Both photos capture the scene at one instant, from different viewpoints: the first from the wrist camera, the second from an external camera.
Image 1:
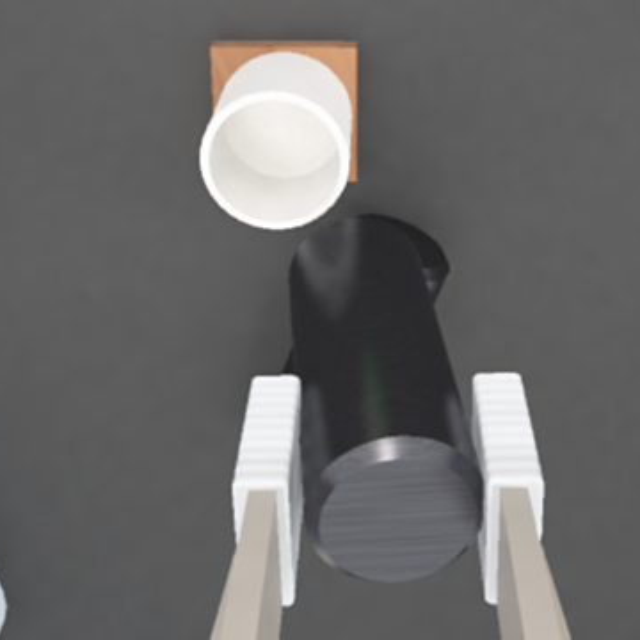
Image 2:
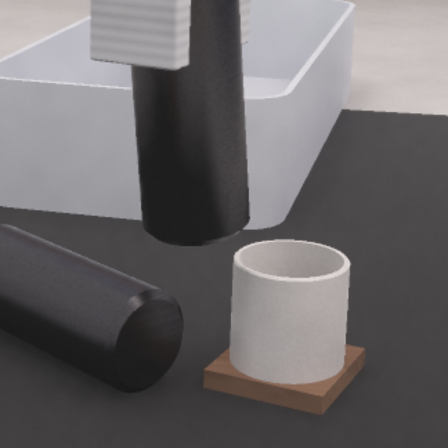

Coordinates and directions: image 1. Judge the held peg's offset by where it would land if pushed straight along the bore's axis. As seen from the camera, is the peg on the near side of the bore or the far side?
far

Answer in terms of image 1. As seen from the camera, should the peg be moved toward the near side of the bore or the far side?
near

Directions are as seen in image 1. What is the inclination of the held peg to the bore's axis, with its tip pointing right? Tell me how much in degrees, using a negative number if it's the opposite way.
-7

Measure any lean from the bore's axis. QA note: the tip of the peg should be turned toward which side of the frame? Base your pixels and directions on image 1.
Right

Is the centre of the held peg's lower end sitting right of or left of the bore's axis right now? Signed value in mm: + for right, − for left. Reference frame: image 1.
18.5

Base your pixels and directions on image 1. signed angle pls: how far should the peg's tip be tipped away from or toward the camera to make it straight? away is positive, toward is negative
+2°

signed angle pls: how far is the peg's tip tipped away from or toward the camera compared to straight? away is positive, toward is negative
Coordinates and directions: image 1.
-2°
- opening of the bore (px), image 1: [274, 162]
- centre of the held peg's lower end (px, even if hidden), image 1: [354, 271]
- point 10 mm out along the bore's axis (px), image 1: [270, 182]
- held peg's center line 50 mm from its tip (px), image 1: [383, 436]
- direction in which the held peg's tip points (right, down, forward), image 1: [-0.11, -0.40, 0.91]
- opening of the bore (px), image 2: [291, 258]
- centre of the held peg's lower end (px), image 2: [196, 227]
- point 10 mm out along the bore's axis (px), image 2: [293, 221]
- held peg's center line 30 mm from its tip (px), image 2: [189, 111]
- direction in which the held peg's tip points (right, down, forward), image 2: [0.04, 0.96, 0.28]
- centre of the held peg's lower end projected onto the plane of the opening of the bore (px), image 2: [195, 265]
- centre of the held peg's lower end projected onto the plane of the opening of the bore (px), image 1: [355, 248]
